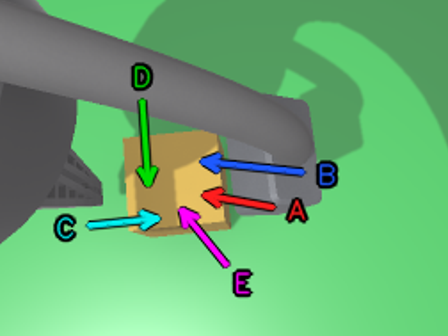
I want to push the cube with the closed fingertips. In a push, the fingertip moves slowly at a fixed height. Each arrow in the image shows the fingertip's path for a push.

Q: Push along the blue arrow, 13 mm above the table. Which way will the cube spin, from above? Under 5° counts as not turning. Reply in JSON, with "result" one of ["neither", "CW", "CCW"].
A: {"result": "CCW"}
